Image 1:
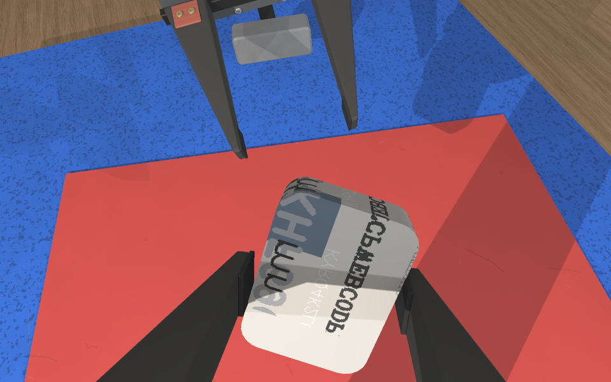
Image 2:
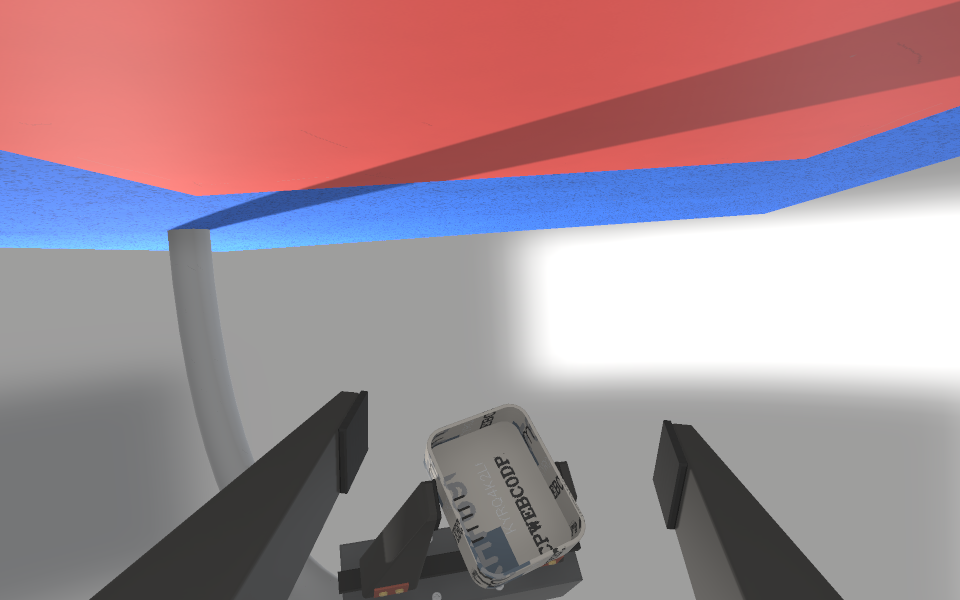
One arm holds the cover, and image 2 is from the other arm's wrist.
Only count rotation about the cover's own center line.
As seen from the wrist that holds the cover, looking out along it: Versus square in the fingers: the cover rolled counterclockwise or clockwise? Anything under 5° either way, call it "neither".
Clockwise
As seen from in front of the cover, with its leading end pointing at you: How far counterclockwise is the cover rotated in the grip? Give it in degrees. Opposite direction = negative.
14
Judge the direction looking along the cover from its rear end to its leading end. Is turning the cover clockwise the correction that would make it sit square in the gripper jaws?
No
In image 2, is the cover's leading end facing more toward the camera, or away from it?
Toward
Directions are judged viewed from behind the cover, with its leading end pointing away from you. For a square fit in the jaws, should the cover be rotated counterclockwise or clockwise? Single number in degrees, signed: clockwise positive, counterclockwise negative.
-14
